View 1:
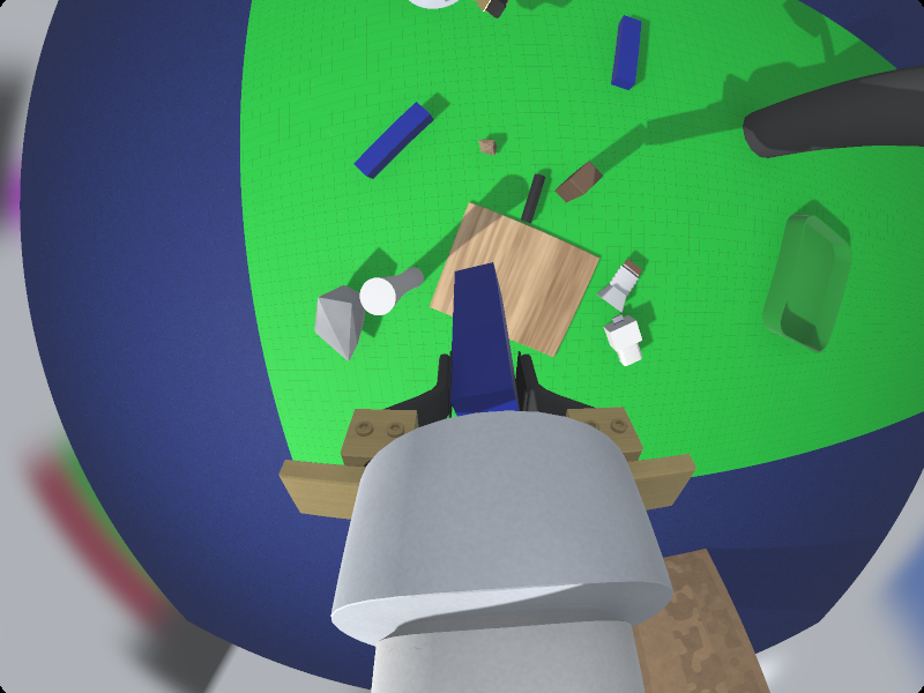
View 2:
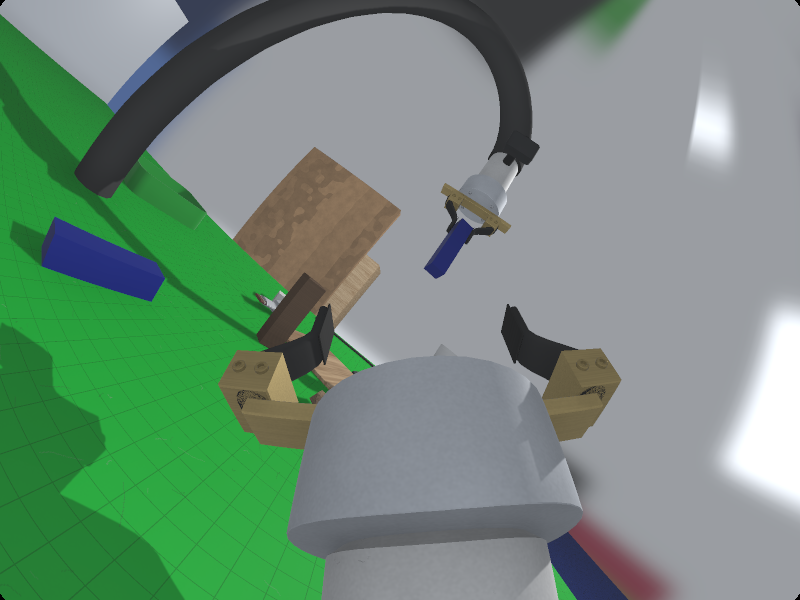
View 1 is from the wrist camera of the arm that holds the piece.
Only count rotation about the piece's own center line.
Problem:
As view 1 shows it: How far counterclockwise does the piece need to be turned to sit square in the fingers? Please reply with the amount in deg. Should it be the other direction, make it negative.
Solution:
-15
